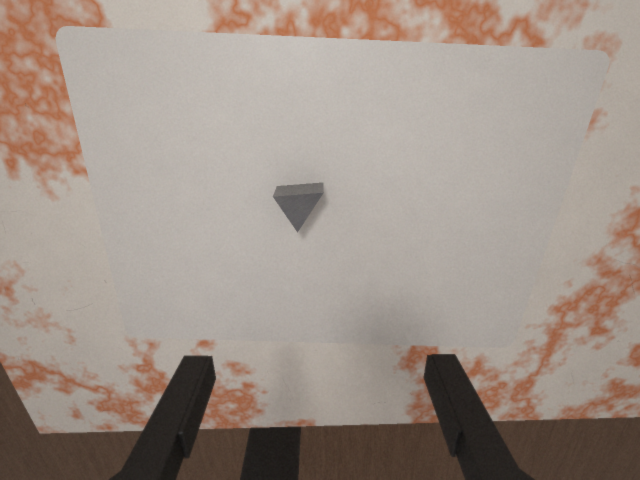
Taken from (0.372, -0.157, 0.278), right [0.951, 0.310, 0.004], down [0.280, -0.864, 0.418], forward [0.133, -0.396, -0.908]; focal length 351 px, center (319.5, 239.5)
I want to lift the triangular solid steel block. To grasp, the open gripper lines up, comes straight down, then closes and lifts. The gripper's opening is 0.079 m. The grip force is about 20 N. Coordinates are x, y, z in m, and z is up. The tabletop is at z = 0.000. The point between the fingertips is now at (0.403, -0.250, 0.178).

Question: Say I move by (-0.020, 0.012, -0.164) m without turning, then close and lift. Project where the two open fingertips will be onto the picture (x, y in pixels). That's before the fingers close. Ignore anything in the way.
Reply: (248, 192) and (349, 192)

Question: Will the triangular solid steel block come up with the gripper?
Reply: Yes

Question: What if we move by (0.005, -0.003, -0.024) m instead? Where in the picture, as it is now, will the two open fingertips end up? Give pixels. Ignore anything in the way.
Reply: (238, 333) and (416, 332)

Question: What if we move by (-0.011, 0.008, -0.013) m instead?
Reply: (199, 320) and (399, 319)
